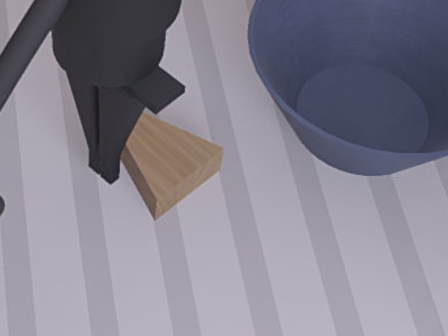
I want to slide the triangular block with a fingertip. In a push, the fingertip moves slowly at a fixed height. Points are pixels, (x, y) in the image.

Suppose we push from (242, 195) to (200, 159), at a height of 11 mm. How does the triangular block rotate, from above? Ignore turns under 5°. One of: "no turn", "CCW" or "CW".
CCW
